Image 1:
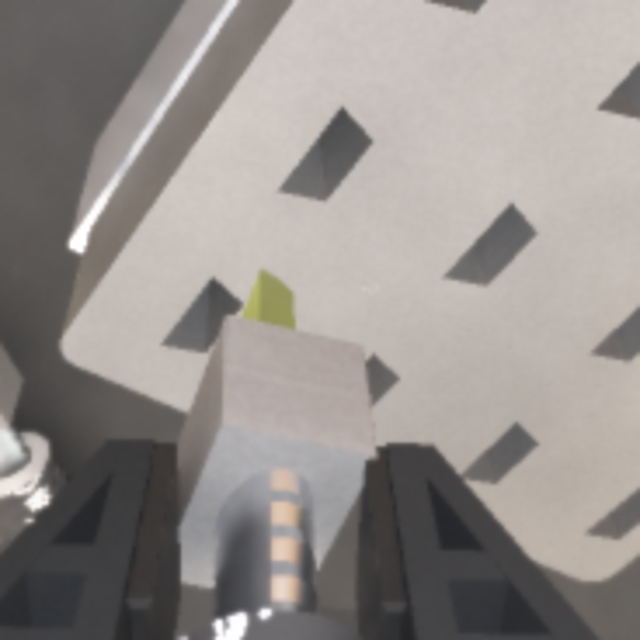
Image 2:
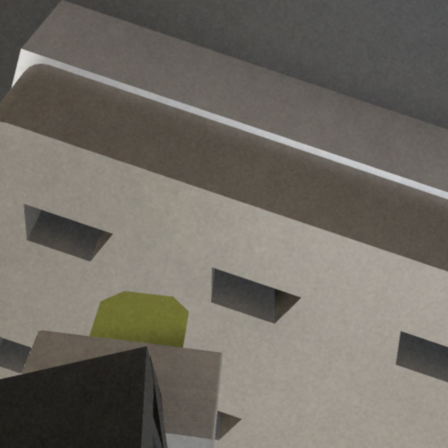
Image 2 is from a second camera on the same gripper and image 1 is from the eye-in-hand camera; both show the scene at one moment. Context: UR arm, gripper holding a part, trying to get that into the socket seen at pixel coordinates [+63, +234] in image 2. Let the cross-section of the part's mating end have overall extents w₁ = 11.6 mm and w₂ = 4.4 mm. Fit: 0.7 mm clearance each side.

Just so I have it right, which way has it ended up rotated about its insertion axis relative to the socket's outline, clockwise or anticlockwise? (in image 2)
Anticlockwise

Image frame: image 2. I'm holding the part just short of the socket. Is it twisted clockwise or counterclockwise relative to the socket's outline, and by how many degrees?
Counterclockwise, 15 degrees.

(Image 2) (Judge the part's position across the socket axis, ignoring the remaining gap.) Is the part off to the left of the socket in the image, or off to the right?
It's off to the right.

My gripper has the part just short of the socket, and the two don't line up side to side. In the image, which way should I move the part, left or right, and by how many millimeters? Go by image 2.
Left, 14.2 mm
